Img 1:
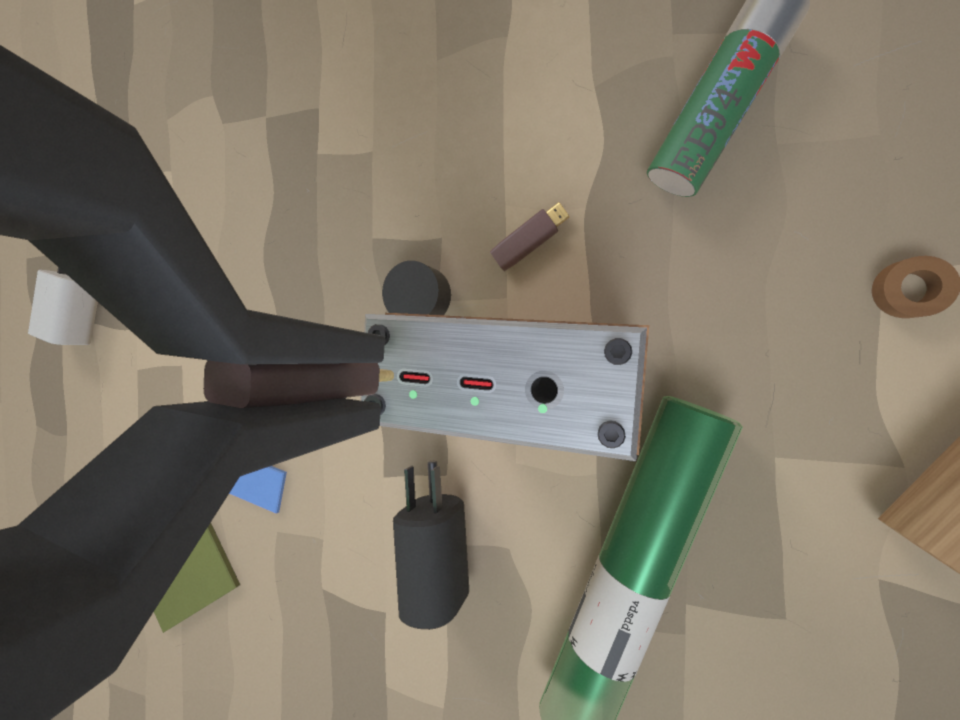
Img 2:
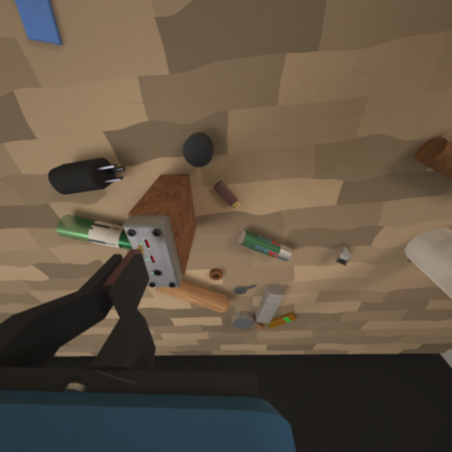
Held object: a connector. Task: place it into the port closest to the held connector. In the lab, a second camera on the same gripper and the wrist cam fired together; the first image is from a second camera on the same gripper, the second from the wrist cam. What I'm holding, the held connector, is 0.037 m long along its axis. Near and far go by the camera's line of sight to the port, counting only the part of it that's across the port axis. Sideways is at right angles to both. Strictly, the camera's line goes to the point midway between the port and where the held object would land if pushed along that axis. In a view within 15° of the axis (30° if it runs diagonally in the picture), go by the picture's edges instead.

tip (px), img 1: [379, 374]
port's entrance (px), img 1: [414, 377]
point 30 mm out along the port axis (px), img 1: [340, 387]
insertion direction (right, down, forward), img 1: [0.30, -0.02, 0.95]
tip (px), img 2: [141, 249]
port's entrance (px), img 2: [147, 243]
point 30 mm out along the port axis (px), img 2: [129, 276]
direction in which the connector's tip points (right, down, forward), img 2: [0.03, -0.49, 0.87]
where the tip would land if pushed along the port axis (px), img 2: [147, 239]
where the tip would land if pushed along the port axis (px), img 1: [401, 372]

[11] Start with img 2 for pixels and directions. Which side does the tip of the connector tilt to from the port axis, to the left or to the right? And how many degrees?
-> right, 4°

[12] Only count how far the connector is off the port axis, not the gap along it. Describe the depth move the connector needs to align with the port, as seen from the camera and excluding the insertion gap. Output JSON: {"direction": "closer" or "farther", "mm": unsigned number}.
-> {"direction": "farther", "mm": 3.7}

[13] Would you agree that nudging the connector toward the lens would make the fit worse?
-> Yes

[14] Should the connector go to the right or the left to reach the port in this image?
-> The right

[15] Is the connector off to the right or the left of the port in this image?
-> The left

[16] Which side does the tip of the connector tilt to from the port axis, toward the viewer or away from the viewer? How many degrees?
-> away, 6°

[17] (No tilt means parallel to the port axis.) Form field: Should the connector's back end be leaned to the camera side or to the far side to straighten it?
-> The back end should be leaned 6° to the far side.
